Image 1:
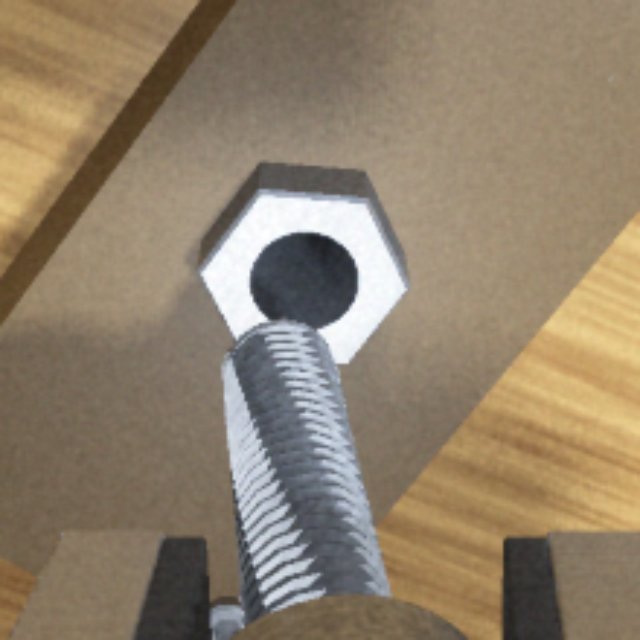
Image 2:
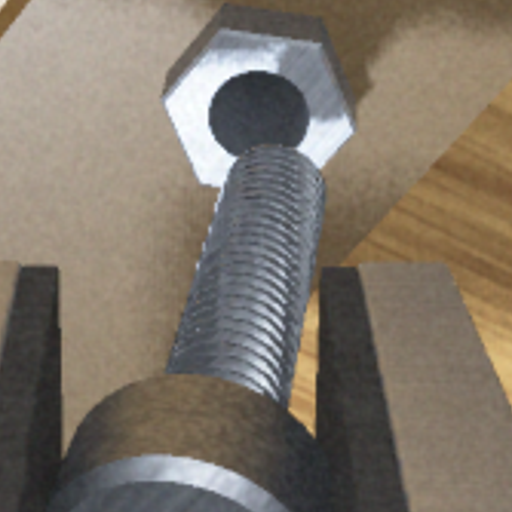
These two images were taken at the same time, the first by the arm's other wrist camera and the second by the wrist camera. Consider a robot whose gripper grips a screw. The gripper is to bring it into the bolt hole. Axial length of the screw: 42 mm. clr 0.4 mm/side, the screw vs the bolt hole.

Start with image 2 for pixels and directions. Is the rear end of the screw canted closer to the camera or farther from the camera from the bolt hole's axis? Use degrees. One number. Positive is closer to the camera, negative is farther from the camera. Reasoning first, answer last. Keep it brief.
Tip at [276, 188]
30 mm back along its center line: [214, 438]
If it were straight, that would be at [262, 441]
The difference has a component of 3.1 px farther from the camera
At about 14.86 px/mm, that's 3.1 / 14.86 = 0.2 mm
Its rear end leans asin(0.2 / 30) = 0° that way
Answer: 0

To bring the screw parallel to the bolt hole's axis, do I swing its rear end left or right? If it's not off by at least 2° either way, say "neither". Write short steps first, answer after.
Tip at [276, 188]
30 mm back along its center line: [214, 438]
If it were straight, that would be at [262, 441]
The difference has a component of 48.2 px left
At about 17.52 px/mm, that's 48.2 / 17.52 = 2.8 mm
Its rear end leans asin(2.8 / 30) = 5° that way, so its tip points right
Answer: right

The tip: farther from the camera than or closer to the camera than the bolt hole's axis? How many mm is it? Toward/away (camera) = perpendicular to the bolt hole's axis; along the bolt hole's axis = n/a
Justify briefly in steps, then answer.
Image 2: tip at [276, 188], bolt hole at [258, 117]
Image 1: tip at [279, 367], bolt hole at [304, 281]
Let g be the gap along the axis, d the offset away from image 2's camera, and s the offset to the right in image 2
s ≈ 1.8 mm
In image 2 it looks 5.2 mm out along the axis: 0.43 g + 0.9 d - 0.02 s = 5.2
In image 1 it looks 5.9 mm out along the axis: 0.43 g - 0.9 d - 0.02 s = 5.9
Solving: g = 13.0 mm, d = -0.4 mm
Answer: closer, 0.4 mm
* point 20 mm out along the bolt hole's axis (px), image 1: [305, 415]
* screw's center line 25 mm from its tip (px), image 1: [315, 596]
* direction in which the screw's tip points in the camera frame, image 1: [-0.17, -0.30, 0.94]
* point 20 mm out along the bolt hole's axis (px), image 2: [248, 237]
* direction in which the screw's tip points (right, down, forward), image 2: [0.17, -0.28, 0.94]
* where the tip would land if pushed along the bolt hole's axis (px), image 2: [280, 115]
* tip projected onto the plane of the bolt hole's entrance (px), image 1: [281, 285]
